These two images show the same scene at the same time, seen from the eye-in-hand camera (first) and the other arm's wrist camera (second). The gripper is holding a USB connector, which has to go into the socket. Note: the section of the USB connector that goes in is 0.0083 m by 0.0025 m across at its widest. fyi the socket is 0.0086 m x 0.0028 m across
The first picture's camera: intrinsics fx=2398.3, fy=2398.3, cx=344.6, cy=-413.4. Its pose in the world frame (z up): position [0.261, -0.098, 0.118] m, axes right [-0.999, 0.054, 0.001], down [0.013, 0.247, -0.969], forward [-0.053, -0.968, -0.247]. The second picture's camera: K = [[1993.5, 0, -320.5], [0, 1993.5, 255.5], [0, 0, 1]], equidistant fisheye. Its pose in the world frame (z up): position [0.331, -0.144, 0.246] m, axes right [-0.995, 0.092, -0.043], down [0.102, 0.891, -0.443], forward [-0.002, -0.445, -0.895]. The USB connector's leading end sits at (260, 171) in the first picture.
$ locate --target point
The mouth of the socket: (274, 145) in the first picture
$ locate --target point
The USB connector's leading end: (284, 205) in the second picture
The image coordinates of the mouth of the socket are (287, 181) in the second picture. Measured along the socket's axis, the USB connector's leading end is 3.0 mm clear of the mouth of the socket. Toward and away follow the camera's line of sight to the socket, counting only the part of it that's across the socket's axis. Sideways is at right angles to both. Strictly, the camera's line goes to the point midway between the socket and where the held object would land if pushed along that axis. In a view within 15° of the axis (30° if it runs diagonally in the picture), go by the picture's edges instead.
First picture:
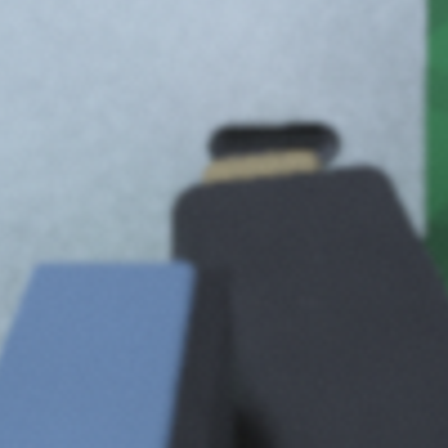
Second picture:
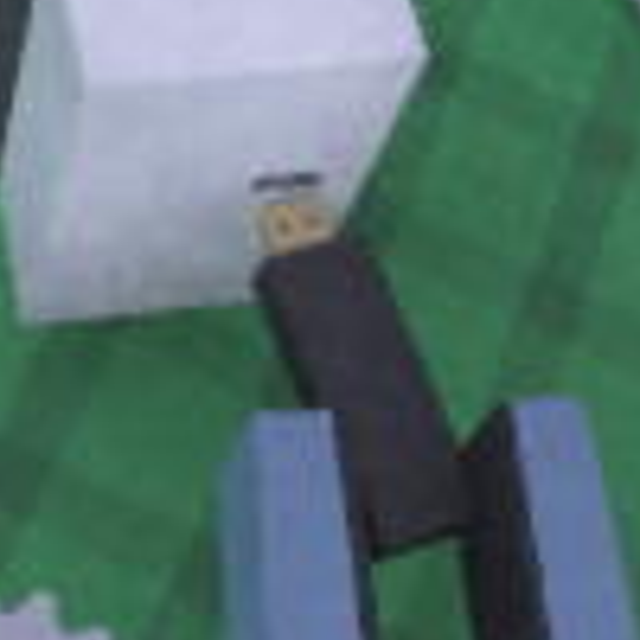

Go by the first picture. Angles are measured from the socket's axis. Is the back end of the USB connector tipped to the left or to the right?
right

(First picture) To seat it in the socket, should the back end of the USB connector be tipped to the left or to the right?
left

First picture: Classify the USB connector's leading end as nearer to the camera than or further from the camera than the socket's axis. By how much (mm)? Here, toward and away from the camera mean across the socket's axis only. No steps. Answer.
0.3 mm further

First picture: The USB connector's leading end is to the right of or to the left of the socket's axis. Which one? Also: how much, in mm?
1.0 mm left

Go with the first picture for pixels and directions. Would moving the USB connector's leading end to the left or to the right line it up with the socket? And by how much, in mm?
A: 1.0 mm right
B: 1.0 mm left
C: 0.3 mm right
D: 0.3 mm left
A
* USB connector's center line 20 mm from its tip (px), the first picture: (324, 329)
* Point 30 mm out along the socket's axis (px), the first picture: (287, 395)
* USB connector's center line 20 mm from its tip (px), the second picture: (348, 352)
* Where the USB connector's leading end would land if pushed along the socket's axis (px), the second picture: (279, 183)
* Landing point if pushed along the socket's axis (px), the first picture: (259, 150)
